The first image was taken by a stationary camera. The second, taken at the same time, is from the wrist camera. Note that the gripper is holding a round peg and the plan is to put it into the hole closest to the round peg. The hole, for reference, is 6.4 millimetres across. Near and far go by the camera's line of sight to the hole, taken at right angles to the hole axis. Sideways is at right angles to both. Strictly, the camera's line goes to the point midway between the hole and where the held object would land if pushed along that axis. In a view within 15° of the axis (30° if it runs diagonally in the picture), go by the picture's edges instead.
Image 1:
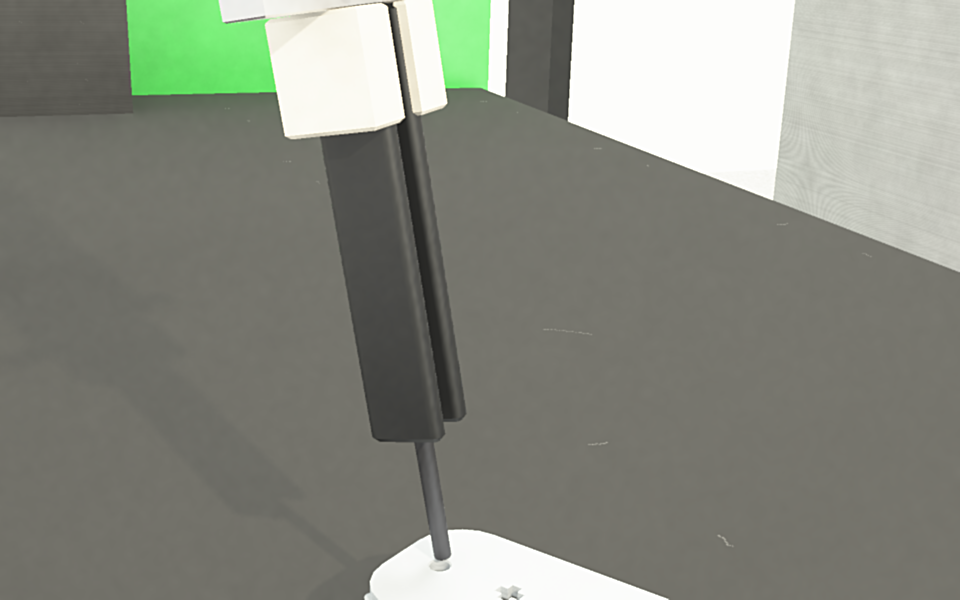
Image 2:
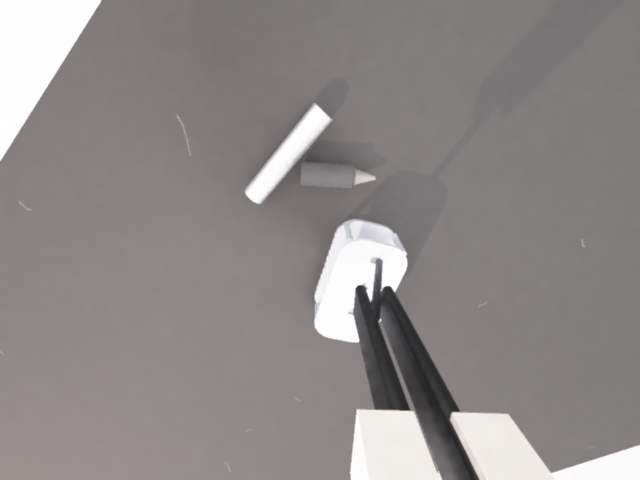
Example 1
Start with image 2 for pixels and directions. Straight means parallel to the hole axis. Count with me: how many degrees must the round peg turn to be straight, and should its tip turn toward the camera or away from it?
9 degrees, toward the camera.
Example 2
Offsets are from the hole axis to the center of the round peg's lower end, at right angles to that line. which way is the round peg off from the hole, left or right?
right
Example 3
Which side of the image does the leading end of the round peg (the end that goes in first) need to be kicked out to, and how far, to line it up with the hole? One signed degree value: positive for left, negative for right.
11°
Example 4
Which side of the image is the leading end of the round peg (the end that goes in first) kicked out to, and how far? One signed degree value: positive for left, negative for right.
-11°
